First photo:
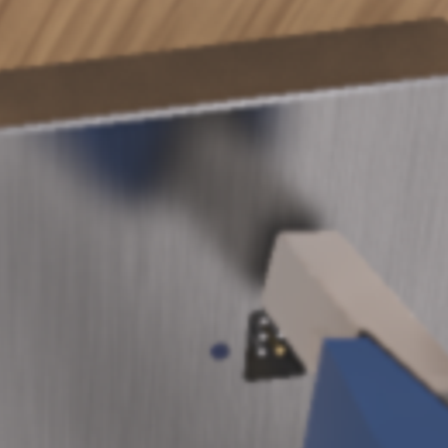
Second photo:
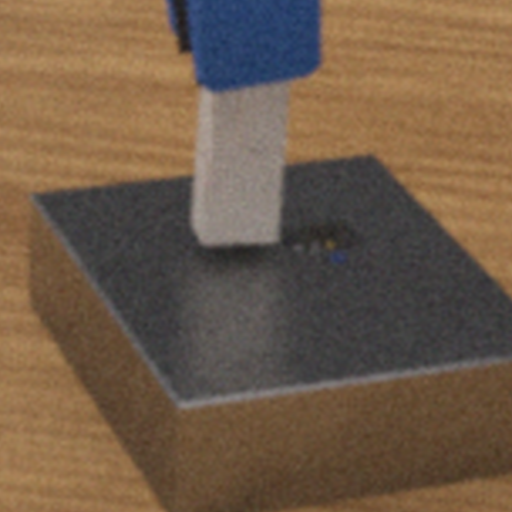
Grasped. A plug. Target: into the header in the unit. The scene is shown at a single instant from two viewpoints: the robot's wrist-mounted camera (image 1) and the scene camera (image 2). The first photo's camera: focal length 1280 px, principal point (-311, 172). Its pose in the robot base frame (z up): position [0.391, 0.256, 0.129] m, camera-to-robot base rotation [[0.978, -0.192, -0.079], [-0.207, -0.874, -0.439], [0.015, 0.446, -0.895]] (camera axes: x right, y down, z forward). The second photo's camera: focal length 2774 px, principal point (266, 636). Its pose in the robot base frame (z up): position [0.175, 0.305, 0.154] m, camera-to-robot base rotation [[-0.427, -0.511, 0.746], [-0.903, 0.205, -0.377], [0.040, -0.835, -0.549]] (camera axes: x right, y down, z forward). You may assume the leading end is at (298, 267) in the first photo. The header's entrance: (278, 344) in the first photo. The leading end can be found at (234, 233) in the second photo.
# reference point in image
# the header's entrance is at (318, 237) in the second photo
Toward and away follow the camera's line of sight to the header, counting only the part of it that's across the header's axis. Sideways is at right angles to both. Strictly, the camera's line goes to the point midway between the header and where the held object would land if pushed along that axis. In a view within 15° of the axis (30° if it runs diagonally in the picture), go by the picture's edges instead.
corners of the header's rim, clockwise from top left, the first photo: (248, 310), (314, 303), (306, 376), (242, 383)
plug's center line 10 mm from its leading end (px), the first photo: (344, 324)
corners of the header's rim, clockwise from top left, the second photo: (270, 229), (344, 220), (366, 244), (291, 254)
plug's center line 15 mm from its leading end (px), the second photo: (243, 111)
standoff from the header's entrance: 1.5 mm
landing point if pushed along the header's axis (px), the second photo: (233, 245)
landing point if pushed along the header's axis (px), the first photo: (292, 260)
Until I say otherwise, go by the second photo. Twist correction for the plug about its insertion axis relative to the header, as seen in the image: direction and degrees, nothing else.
counterclockwise 7.1°
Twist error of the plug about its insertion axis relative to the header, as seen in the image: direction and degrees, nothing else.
clockwise 7.1°
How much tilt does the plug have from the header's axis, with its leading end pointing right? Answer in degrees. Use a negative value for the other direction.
-2.0
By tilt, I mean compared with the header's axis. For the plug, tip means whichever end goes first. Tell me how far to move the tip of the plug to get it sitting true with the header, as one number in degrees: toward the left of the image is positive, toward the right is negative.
-2.0°
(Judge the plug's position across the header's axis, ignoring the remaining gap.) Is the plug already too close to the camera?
Yes
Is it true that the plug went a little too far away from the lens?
No
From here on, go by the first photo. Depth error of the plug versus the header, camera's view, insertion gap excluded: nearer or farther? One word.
nearer
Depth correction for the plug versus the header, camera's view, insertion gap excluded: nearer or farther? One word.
farther
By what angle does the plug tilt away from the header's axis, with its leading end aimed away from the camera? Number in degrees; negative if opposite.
-1.9
